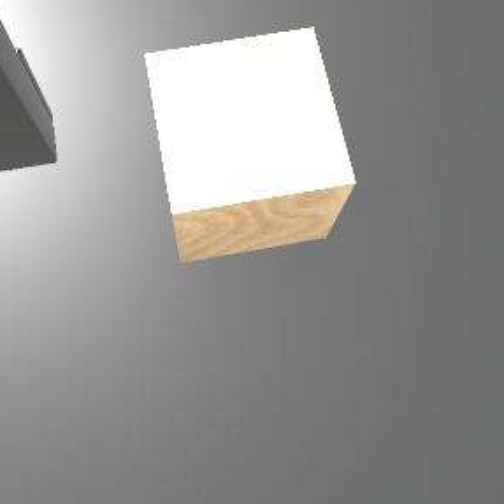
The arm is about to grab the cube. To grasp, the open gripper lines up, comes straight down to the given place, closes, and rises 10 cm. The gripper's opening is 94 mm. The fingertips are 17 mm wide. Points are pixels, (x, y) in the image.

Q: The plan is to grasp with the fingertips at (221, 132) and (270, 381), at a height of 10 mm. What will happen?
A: A finger hits the cube on the way in.
